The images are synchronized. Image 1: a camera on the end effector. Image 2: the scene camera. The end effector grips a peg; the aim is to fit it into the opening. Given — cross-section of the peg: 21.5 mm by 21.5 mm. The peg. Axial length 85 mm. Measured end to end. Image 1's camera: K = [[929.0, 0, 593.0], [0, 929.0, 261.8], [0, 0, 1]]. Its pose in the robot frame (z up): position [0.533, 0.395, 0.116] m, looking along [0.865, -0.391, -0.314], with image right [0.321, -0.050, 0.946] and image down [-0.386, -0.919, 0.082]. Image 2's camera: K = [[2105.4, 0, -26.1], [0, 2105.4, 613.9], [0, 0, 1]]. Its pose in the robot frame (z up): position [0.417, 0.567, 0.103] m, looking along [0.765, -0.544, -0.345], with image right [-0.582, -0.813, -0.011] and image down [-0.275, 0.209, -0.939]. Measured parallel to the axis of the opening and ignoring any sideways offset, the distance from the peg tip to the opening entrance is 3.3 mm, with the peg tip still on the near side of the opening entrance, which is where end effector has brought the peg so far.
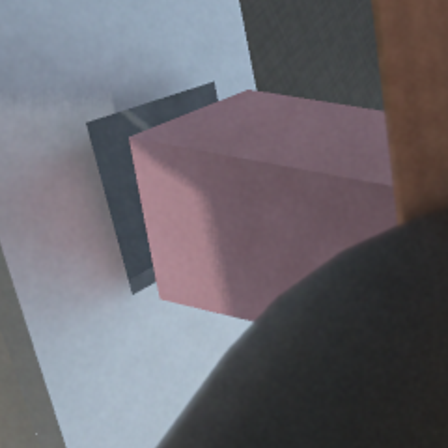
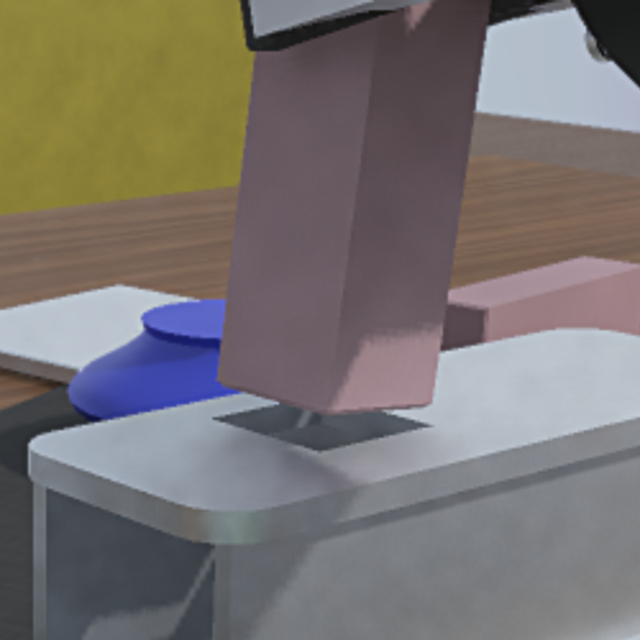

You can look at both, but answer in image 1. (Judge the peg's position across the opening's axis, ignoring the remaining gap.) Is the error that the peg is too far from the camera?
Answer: Yes
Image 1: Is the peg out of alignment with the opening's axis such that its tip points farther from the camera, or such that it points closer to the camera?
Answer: closer
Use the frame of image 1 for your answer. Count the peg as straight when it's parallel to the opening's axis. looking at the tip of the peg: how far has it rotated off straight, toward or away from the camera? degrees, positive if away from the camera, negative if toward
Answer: -2°
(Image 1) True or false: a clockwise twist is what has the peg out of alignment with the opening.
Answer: False
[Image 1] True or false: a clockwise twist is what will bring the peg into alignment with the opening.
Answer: True
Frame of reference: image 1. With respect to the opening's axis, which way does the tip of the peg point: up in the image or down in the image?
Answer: up
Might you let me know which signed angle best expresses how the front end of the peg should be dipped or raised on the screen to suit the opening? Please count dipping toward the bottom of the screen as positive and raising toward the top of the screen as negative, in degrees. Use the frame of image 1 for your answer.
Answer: +6°
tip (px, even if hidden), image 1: (200, 189)
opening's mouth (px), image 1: (175, 183)
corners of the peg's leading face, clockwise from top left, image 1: (129, 140), (239, 96), (257, 229), (158, 289)
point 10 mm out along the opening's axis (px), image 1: (238, 188)
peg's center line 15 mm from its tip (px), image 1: (298, 209)
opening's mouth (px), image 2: (320, 422)
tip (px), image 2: (323, 397)
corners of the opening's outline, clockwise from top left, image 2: (209, 418), (322, 394), (433, 425), (319, 451)
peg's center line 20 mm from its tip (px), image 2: (341, 255)
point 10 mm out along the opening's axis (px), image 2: (324, 352)
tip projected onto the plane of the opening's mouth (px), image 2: (322, 420)
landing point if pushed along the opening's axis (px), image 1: (179, 188)
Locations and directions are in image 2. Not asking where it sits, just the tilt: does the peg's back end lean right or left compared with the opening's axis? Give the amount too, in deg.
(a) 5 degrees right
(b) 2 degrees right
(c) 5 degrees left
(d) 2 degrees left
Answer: a
